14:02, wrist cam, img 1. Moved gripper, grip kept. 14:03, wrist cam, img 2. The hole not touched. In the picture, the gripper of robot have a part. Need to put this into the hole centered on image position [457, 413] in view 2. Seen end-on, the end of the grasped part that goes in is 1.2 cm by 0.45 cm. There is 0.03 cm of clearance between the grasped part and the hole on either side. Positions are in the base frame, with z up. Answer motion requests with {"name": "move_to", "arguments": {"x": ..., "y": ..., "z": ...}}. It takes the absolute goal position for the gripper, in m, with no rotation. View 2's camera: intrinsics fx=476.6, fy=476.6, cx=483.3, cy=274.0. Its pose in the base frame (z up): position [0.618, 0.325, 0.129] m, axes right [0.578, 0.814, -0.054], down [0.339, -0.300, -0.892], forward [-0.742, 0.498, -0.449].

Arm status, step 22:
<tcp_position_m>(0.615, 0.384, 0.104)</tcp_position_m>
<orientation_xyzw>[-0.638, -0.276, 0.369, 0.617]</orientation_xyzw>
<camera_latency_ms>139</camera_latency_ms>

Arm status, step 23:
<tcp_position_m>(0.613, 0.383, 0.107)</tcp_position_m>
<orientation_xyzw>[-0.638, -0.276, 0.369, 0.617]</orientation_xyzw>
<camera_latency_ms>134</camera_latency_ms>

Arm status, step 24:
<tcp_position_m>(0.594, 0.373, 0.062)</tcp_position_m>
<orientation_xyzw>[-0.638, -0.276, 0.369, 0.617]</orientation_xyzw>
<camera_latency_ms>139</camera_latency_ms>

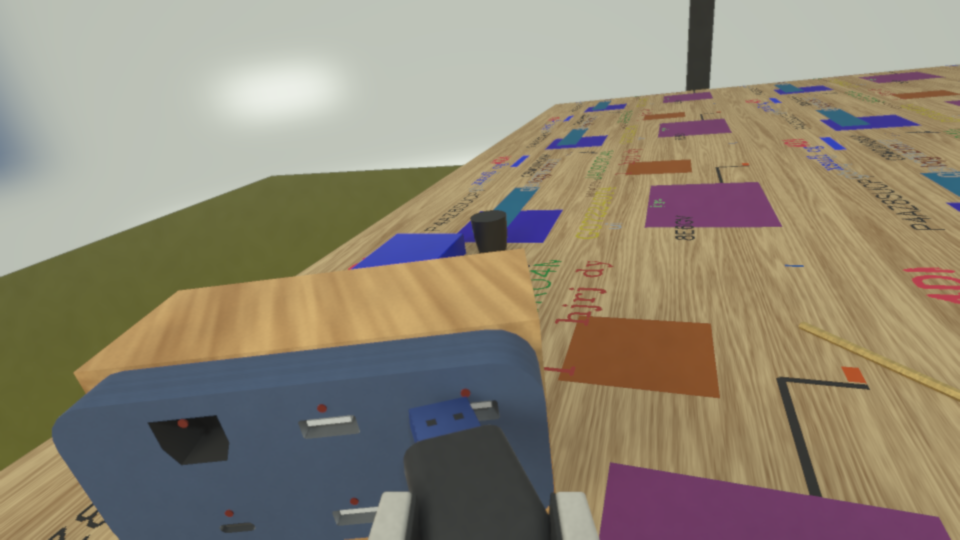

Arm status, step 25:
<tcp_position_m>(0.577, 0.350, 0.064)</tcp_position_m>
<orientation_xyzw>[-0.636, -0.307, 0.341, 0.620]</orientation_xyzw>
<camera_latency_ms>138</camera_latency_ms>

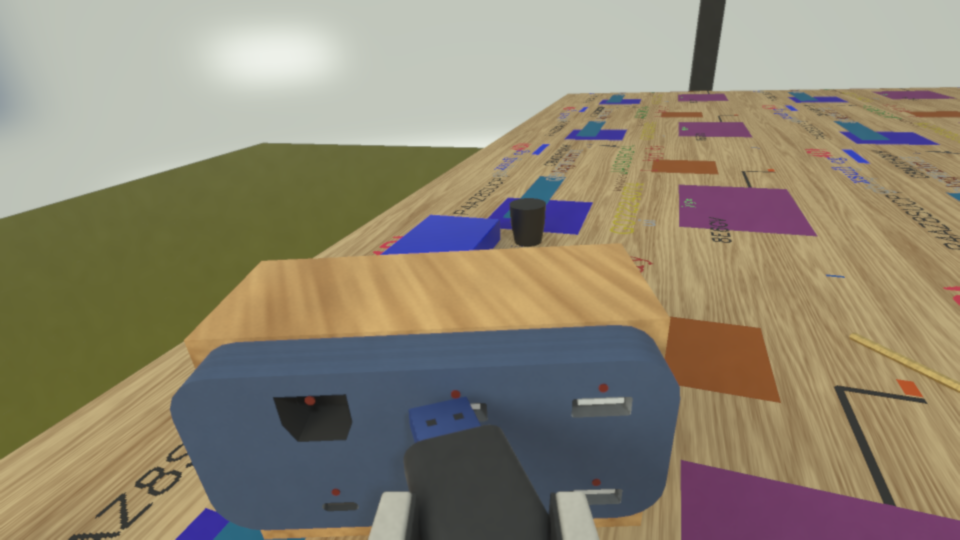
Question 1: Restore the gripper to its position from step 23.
{"name": "move_to", "arguments": {"x": 0.613, "y": 0.383, "z": 0.107}}
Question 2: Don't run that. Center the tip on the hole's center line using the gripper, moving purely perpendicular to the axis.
{"name": "move_to", "arguments": {"x": 0.579, "y": 0.353, "z": 0.060}}
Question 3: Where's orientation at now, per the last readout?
[-0.636, -0.307, 0.341, 0.620]
